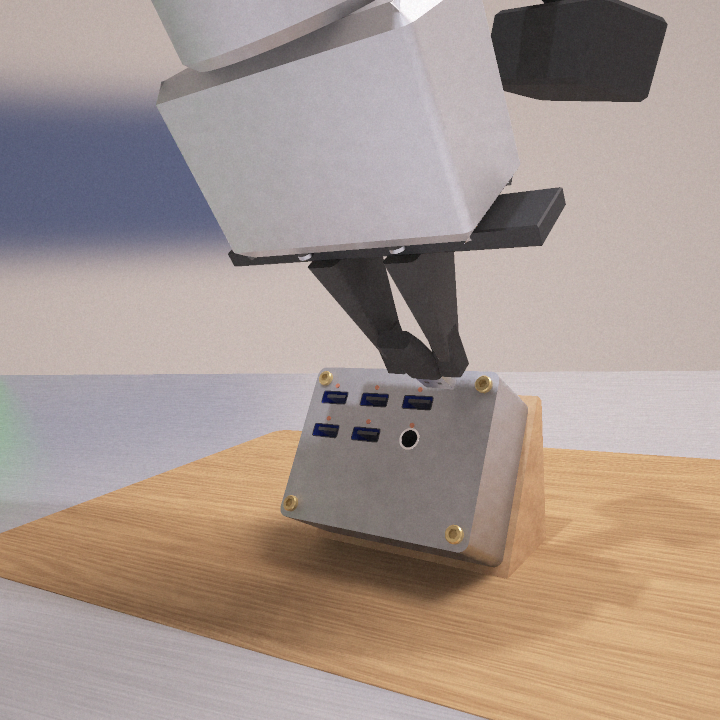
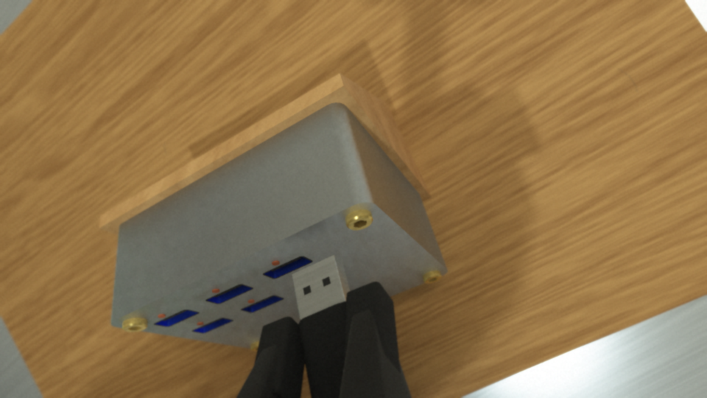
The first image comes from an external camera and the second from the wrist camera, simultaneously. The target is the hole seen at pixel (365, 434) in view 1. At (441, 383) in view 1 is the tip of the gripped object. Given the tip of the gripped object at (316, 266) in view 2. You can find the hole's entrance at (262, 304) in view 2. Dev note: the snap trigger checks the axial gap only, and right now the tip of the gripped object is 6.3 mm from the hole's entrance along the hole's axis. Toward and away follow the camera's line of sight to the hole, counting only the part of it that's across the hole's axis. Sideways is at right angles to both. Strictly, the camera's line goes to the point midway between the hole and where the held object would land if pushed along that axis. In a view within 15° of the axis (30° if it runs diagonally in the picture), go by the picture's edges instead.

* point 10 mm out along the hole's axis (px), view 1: (352, 426)
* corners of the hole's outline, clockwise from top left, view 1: (354, 427), (380, 429), (377, 441), (351, 439)
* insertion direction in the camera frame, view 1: [0.53, 0.40, 0.75]
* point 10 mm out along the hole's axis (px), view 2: (265, 335)
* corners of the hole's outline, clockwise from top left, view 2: (241, 309), (273, 295), (283, 298), (251, 312)
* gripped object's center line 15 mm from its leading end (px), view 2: (330, 326)
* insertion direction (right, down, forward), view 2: [-0.22, -0.82, 0.52]
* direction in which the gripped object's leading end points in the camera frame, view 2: [-0.25, -0.81, 0.53]
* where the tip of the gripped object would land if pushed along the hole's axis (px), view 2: (312, 243)
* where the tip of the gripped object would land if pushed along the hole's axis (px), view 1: (448, 389)
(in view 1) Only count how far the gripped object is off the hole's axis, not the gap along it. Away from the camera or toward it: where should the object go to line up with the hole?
Away from it
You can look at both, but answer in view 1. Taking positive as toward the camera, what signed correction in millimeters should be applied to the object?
-19.7 mm
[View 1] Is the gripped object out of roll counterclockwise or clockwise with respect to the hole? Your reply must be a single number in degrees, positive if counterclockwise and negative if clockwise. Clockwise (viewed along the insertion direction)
-1.6
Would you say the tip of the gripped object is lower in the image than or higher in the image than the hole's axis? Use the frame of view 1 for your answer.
higher
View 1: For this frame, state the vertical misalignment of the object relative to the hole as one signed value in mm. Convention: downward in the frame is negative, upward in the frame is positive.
+33.1 mm
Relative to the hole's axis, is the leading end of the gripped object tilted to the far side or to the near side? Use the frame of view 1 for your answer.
far side
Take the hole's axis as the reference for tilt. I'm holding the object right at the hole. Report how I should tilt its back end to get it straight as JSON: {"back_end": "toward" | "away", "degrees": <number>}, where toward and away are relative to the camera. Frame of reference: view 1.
{"back_end": "away", "degrees": 1.5}
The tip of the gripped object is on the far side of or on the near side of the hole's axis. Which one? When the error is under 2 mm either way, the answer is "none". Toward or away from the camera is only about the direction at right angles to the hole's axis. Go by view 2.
near side
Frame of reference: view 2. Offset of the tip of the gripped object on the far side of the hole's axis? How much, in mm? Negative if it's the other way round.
-35.1
